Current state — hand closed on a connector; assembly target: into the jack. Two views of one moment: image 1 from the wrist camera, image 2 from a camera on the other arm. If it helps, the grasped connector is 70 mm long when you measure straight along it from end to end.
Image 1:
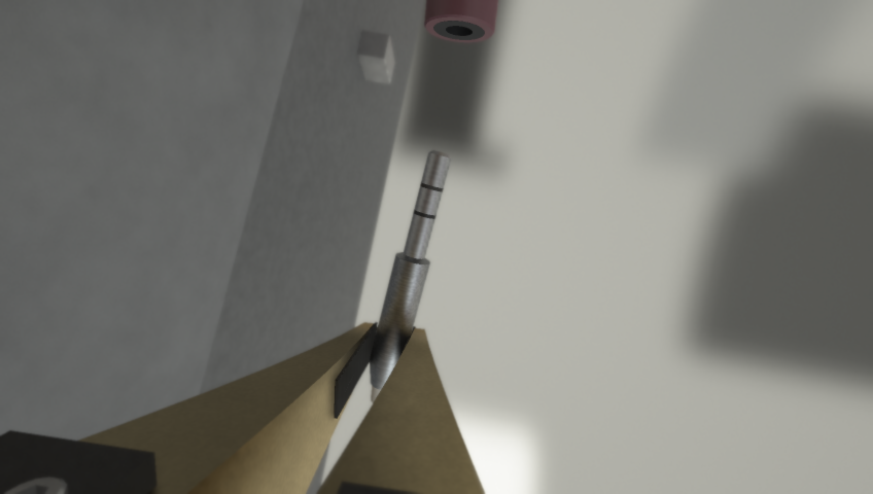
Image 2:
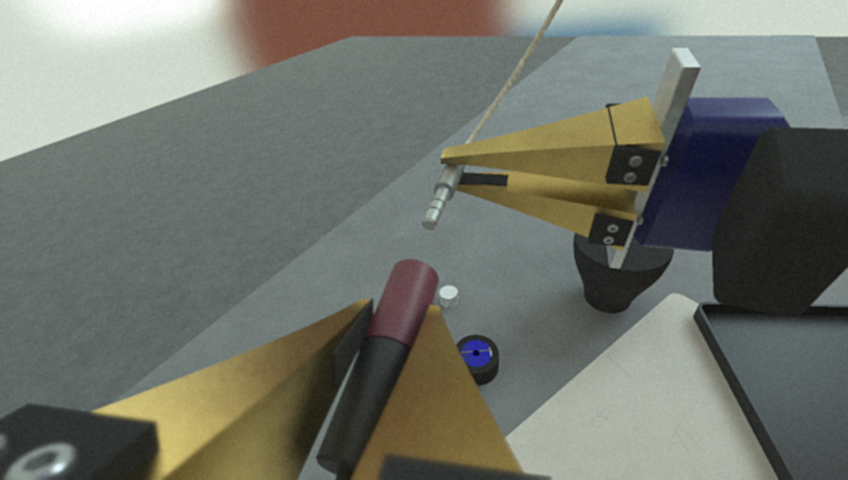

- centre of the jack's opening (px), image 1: (459, 30)
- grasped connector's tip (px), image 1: (440, 152)
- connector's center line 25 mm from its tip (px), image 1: (417, 241)
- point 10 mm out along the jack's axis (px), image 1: (454, 74)
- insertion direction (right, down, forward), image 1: [0.10, -0.98, -0.19]
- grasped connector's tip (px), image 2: (428, 225)
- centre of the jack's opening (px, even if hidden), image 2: (415, 275)
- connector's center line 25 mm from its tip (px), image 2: (441, 197)
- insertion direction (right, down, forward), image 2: [-0.24, 0.68, -0.69]
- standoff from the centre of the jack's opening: 2.90 cm
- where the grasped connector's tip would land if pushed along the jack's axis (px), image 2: (410, 277)
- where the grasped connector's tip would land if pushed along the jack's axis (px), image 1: (453, 33)
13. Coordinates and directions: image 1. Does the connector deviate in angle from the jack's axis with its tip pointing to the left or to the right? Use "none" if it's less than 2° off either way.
right
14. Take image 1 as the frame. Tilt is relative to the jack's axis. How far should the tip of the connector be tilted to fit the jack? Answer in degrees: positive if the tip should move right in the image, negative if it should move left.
-9°
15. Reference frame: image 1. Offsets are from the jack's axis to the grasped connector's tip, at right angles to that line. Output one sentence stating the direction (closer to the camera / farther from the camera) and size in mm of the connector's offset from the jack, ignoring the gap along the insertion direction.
The connector is 2.4 mm farther from the camera.
